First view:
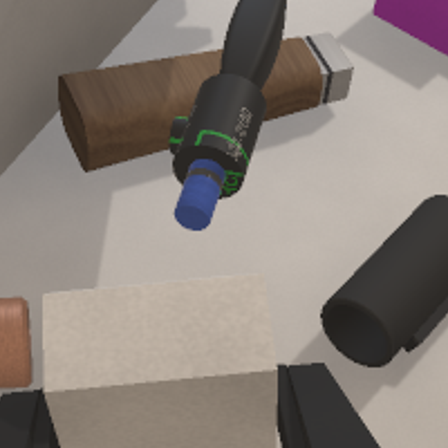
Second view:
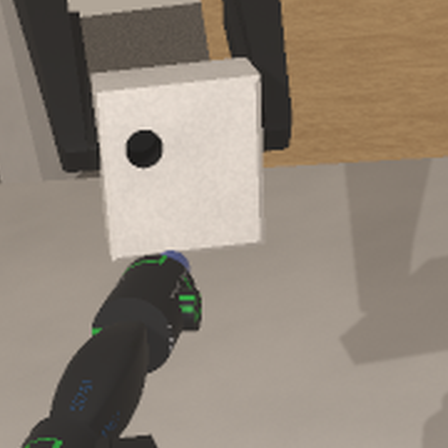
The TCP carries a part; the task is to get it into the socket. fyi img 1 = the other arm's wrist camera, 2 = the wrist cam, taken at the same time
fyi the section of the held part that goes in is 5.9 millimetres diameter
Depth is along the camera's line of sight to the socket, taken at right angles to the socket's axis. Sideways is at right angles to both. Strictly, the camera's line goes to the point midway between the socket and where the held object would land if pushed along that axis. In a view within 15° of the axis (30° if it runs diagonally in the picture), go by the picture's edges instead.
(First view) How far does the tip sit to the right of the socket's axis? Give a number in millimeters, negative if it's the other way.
-0.9

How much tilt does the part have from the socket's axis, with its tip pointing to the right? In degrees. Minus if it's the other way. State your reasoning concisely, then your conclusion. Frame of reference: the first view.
Tip at (191, 218)
50 mm back along its center line: (263, 12)
If it were straight, that would be at (170, 9)
The difference has a component of 91.9 px to the right
At about 5.59 px/mm, that's 91.9 / 5.59 = 16.4 mm
Its tail end leans asin(16.4 / 50) = 19° that way, so its tip points to the left
Answer: -19

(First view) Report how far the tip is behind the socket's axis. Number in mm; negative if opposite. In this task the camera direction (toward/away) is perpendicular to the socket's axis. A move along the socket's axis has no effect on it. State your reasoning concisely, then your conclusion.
The first view: tip at (191, 218), socket at (209, 320)
The second view: tip at (172, 267), socket at (144, 149)
Let g be the gap along the axis, d the offset away from the first view's camera, and s the offset to the right in the first view
s ≈ -0.9 mm
In the first view it looks 16.0 mm out along the axis: 0.8 g - 0.6 d = 16.0
In the second view it looks 18.4 mm out along the axis: 0.27 g + 0.92 d - 0.28 s = 18.4
Solving: g = 28.5 mm, d = 11.4 mm
Answer: 11.4
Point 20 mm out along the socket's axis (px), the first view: (197, 209)
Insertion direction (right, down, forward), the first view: [0.09, 0.84, -0.53]
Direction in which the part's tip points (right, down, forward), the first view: [-0.25, 0.83, -0.51]
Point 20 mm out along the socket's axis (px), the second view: (156, 182)
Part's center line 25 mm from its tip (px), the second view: (134, 332)
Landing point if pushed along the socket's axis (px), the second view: (153, 212)
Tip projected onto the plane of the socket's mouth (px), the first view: (207, 367)

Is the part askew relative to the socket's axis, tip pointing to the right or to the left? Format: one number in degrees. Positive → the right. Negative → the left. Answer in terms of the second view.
19
